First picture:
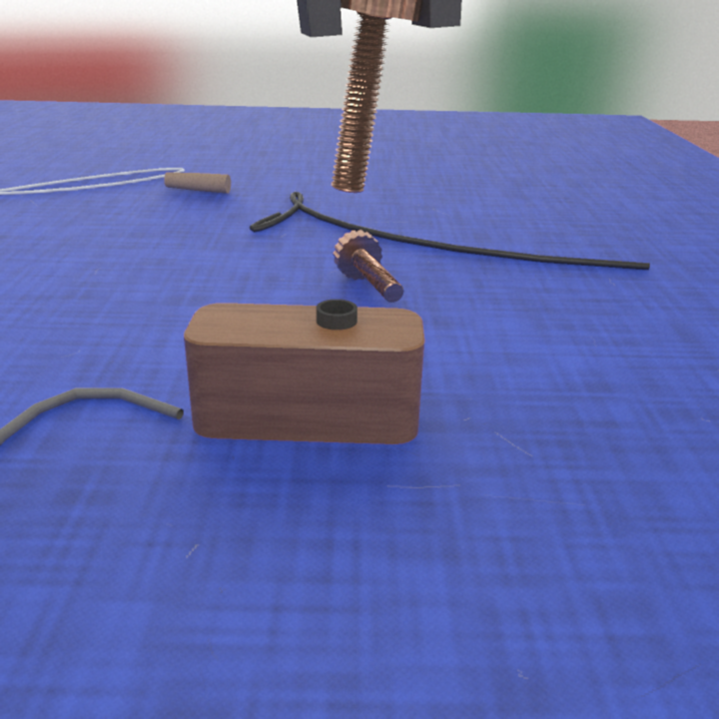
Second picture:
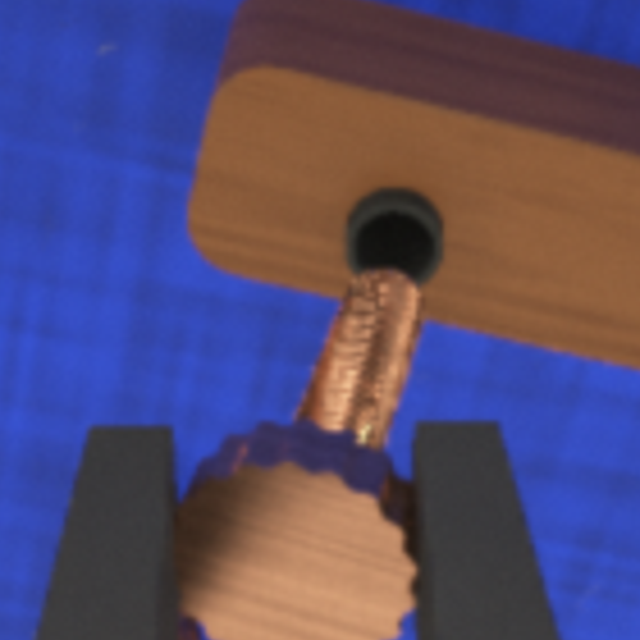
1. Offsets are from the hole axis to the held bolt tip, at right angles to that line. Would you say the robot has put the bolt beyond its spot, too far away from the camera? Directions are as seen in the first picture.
No
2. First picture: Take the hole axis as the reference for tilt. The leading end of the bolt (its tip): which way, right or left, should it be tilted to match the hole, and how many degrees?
Right, 7.9°
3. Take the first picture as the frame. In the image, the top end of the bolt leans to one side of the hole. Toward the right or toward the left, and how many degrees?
Toward the right, 7.9°
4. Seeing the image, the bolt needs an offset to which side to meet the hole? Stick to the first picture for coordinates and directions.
The left
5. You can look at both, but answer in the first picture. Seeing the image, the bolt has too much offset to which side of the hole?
The right
